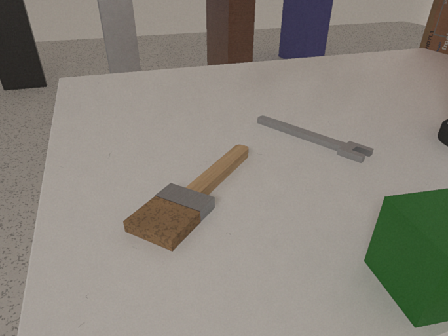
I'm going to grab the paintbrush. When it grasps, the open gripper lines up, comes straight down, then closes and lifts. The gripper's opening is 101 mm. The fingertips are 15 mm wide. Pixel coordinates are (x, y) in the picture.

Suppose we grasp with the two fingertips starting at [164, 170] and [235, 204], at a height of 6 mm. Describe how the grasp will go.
It's held firmly, and lifts cleanly.
